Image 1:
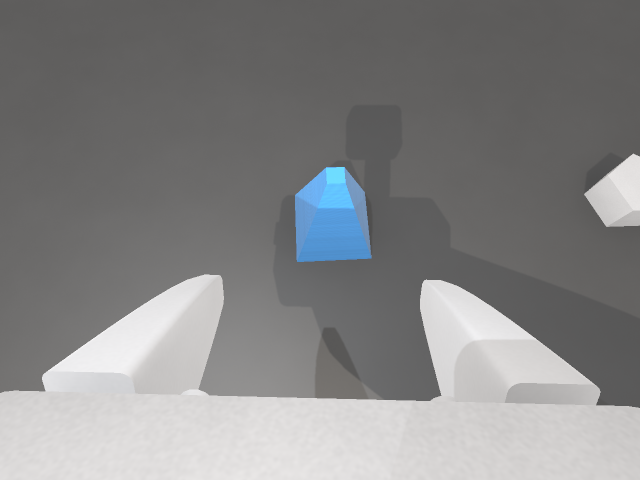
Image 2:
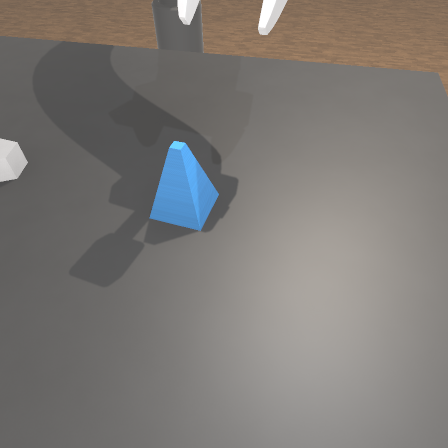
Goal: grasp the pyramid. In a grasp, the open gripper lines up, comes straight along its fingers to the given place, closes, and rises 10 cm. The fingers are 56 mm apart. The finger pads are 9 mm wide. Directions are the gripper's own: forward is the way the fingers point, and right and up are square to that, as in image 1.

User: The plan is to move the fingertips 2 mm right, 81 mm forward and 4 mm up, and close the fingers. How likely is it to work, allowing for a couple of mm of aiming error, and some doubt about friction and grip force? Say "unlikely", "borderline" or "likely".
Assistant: unlikely
